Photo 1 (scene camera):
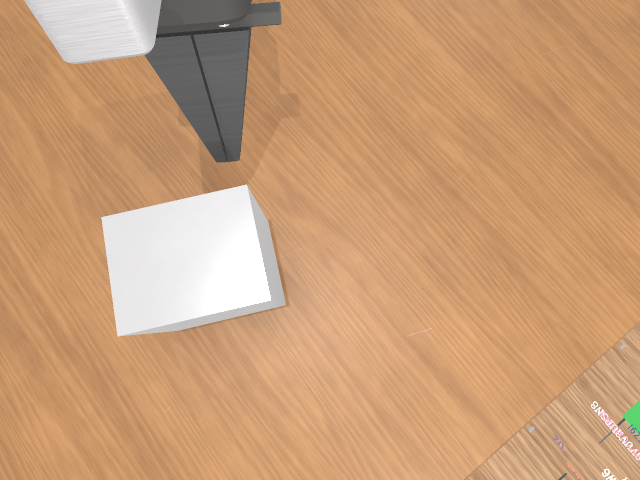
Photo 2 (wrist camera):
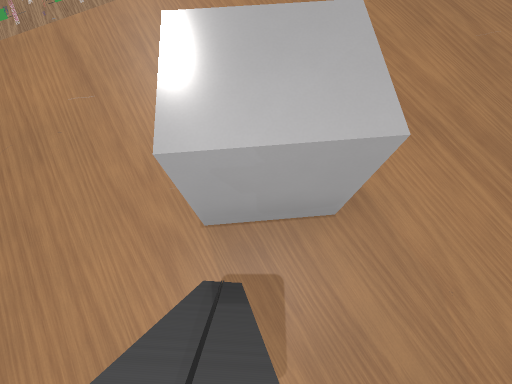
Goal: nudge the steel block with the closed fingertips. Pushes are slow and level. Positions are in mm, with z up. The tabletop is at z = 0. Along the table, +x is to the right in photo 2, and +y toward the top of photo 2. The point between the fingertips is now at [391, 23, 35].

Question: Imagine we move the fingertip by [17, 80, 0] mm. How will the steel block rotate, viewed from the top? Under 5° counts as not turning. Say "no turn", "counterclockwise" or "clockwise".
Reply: clockwise
